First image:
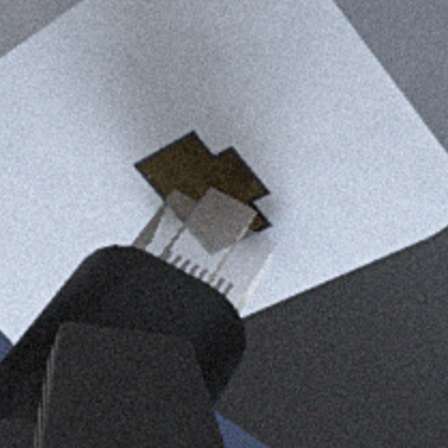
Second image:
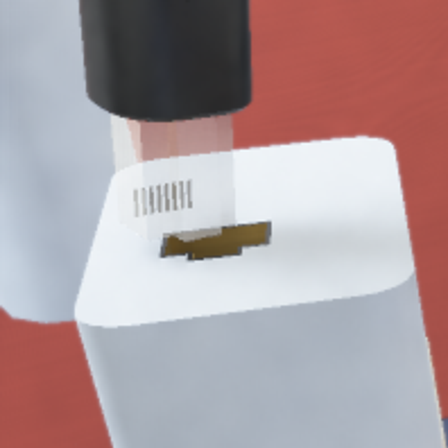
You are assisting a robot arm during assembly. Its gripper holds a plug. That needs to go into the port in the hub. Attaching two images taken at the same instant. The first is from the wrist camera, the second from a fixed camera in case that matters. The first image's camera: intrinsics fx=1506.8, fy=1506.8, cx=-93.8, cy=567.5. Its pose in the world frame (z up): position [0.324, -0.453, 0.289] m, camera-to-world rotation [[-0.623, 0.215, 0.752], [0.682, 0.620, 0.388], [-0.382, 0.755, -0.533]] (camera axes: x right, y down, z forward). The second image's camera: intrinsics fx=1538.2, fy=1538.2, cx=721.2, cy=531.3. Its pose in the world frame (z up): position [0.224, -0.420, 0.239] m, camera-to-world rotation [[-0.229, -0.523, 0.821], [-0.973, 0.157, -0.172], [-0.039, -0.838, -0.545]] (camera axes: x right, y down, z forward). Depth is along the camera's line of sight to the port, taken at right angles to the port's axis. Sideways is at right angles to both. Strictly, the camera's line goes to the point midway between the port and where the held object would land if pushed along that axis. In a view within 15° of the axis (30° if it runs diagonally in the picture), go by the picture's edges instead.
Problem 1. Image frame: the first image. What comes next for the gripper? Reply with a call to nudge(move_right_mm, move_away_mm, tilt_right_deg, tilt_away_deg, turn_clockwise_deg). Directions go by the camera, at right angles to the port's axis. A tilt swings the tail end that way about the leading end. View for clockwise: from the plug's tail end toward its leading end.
nudge(-2.9, -2.9, 8, 5, 33)
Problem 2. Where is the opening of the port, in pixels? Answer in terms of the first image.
(202,195)
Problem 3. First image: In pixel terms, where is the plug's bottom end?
(214,240)
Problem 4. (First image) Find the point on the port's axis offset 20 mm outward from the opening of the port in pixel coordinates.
(142,329)
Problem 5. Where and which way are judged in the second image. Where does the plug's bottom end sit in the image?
(178,224)
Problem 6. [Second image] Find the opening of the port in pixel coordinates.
(216,239)
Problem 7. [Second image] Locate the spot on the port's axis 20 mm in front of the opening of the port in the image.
(178,75)
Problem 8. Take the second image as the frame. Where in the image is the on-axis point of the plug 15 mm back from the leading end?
(171,101)
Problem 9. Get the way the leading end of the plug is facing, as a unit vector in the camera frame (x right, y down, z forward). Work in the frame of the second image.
[-0.12, 0.85, 0.51]
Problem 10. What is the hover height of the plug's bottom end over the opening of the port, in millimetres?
2.1
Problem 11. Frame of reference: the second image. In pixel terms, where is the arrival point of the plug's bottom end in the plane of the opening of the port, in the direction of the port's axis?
(182,240)
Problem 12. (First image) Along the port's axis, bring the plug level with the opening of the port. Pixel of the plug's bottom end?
(220,227)
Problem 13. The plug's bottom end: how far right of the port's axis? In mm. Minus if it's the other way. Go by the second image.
-3.9
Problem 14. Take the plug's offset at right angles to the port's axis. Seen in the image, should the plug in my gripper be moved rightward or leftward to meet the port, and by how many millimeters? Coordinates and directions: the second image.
Rightward, 3.9 mm
